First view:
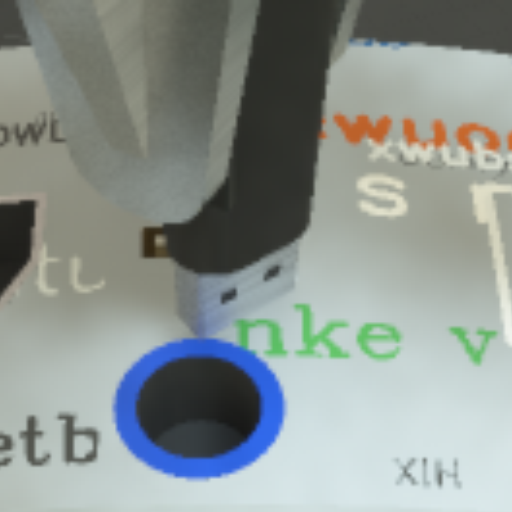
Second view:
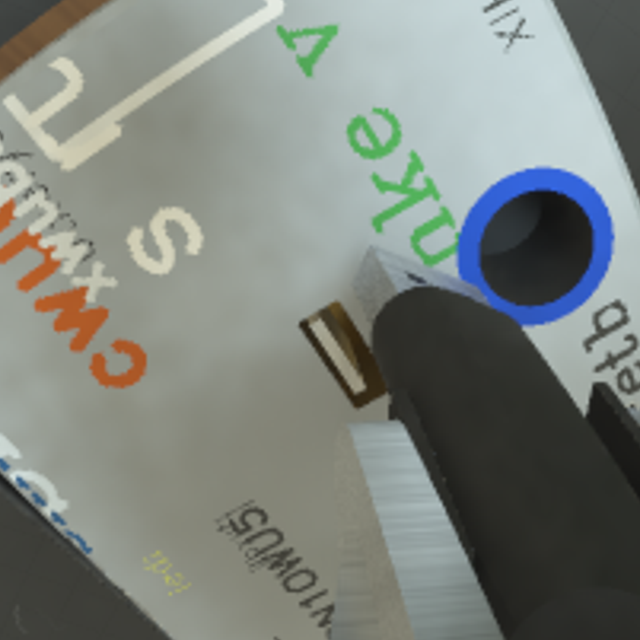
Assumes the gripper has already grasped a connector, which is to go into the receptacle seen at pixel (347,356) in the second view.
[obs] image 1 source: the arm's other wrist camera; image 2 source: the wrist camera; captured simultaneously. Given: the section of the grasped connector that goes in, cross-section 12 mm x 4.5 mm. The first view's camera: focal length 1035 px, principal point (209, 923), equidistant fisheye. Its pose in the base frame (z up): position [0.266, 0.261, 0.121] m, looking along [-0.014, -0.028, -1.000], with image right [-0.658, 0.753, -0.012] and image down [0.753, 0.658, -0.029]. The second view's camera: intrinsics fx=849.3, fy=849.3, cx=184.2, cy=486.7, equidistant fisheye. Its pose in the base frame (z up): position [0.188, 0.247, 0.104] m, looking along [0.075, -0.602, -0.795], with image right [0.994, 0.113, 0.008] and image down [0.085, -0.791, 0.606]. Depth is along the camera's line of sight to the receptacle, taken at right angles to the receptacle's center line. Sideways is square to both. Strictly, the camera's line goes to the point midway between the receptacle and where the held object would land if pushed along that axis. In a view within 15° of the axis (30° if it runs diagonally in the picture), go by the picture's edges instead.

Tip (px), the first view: (236, 302)
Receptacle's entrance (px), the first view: (198, 241)
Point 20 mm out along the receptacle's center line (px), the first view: (194, 115)
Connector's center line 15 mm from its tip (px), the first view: (238, 211)
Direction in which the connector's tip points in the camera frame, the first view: [0.01, 0.03, 1.00]
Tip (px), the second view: (415, 284)
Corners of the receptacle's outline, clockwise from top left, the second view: (296, 323), (338, 299), (395, 388), (355, 410)
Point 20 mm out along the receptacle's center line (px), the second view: (388, 475)
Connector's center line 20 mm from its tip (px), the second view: (477, 391)
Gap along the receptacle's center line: 1 mm
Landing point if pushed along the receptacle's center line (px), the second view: (413, 280)
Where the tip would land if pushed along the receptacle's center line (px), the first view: (236, 307)

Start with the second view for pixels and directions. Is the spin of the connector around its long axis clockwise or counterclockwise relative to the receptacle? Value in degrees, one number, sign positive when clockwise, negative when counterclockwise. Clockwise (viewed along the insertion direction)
-36

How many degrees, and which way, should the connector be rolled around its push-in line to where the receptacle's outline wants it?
36° clockwise.

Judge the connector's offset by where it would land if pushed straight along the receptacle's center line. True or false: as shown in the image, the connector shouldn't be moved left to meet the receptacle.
False

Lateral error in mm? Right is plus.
9 mm

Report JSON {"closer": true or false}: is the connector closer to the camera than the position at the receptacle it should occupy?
{"closer": true}

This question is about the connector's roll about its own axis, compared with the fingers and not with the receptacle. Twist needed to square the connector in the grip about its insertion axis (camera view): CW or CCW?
CCW

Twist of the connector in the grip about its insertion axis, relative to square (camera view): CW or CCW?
CW
